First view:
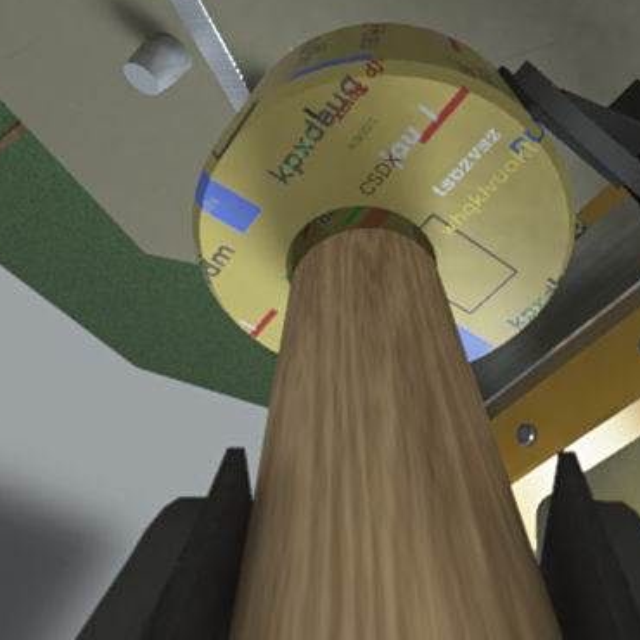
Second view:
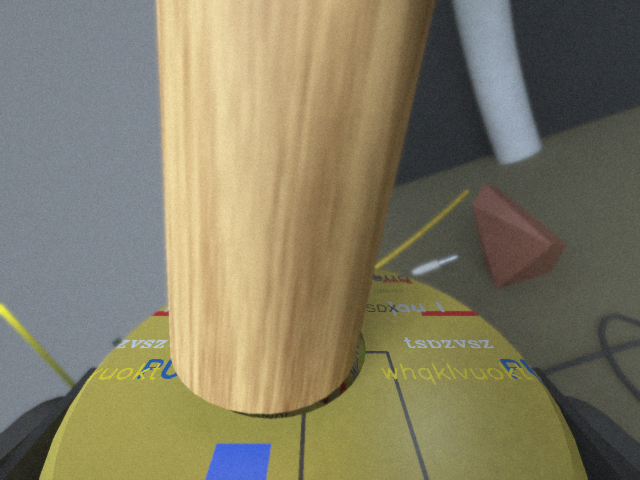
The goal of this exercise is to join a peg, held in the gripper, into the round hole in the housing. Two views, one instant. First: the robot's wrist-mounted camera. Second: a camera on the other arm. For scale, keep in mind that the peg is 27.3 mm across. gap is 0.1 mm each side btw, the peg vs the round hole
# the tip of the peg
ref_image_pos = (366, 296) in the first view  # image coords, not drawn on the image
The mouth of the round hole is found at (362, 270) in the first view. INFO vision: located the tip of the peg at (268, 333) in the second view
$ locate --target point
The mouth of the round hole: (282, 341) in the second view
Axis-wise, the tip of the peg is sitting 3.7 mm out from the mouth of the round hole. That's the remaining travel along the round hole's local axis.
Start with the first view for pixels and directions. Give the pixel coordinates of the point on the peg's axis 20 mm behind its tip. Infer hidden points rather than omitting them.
(373, 374)
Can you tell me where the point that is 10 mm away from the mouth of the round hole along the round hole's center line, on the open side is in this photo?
(360, 308)
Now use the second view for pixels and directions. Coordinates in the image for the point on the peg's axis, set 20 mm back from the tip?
(280, 209)
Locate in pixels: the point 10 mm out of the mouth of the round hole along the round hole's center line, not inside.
(280, 289)
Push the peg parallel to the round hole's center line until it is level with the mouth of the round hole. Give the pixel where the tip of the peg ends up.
(269, 351)
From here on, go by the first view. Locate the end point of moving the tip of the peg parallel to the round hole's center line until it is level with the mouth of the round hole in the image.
(367, 283)
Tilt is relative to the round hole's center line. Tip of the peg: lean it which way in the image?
Right
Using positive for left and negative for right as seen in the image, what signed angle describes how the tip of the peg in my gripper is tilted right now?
4°
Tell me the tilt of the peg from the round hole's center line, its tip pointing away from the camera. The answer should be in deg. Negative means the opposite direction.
+7
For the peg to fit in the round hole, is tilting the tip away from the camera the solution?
No
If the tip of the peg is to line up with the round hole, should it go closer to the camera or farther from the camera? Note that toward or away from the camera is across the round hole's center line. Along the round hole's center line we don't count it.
Closer
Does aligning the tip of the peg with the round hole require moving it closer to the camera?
Yes
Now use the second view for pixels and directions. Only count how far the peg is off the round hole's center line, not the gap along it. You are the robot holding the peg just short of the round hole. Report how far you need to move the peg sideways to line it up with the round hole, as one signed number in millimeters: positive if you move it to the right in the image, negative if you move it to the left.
+2.2 mm
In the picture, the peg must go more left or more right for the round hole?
More right
